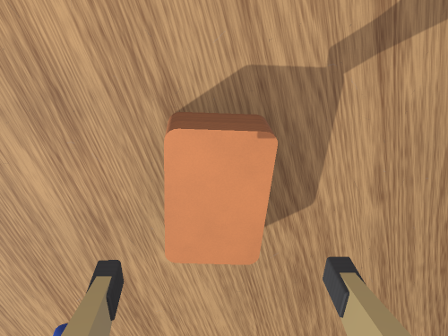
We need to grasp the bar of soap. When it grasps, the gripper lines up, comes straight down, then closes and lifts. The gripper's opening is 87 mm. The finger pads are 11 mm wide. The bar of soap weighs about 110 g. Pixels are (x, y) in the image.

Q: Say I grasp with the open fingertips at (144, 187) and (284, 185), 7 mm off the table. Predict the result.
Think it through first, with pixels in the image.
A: Way in: clear.
The fingers overlap it by 19 mm from their tips.
Width at the pads: 59 mm
Once gripped, the pads press on it head-on.
Weight: about 110 g
Center of mass: (214, 191), 0 mm horizontally from the middle of where it's gripped
The pads can hold that.
Answer: It's held firmly, and lifts cleanly.
